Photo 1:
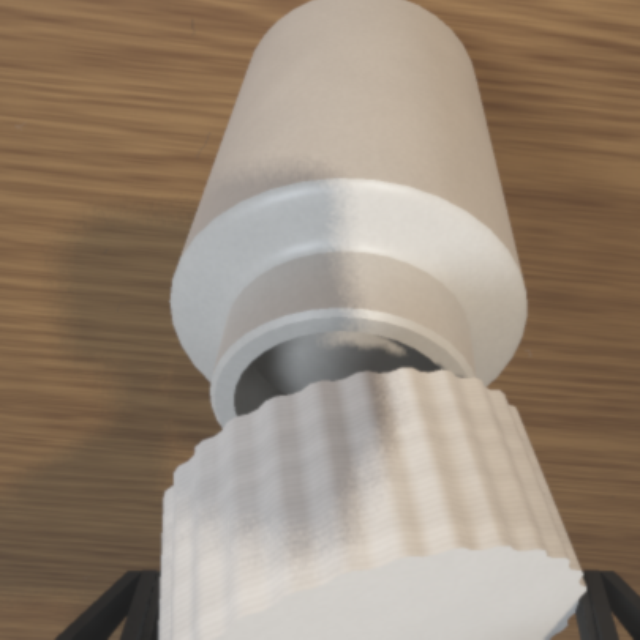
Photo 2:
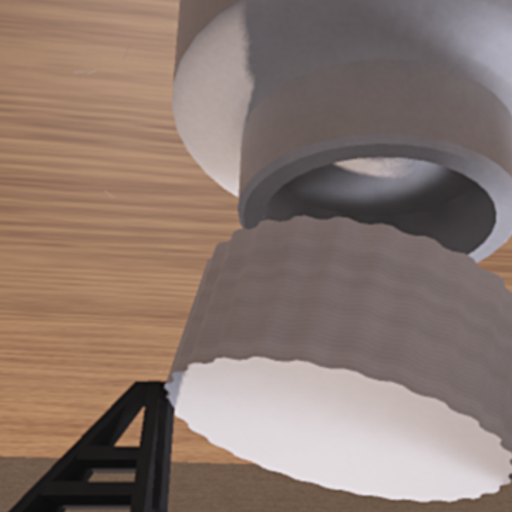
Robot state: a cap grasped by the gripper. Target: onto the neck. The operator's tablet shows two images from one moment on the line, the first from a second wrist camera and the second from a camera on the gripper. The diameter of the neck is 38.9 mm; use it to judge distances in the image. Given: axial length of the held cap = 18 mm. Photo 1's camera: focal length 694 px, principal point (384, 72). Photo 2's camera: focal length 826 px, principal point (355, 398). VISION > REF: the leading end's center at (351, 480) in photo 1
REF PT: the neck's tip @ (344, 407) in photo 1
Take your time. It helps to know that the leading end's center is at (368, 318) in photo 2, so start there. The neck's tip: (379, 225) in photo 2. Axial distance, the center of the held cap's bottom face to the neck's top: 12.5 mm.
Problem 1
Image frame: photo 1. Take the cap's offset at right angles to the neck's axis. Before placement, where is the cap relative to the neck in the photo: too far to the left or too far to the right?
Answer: It's too far to the right.

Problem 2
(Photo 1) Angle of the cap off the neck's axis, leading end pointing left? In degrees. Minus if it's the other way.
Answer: 13

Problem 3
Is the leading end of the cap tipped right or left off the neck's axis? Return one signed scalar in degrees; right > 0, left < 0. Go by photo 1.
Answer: -13

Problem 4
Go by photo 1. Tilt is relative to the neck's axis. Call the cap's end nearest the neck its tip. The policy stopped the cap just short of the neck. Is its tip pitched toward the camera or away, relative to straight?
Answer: Its tip is pitched toward the camera.

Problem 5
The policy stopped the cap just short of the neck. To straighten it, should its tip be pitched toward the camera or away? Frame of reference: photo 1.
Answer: Its tip should be pitched away from the camera.

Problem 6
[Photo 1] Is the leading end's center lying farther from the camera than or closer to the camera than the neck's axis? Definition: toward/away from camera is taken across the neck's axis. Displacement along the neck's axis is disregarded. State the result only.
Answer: closer
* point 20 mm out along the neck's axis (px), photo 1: (336, 559)
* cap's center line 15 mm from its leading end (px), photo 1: (376, 621)
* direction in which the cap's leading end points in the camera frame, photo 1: [-0.22, -0.54, 0.81]
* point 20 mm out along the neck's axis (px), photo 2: (381, 361)
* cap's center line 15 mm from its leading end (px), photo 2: (343, 417)
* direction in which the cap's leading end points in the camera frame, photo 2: [0.22, -0.90, 0.37]
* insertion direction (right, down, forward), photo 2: [0.00, -0.95, 0.31]
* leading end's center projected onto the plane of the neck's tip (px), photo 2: (367, 236)
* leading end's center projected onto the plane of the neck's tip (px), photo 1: (355, 393)

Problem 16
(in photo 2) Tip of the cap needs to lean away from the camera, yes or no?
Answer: No
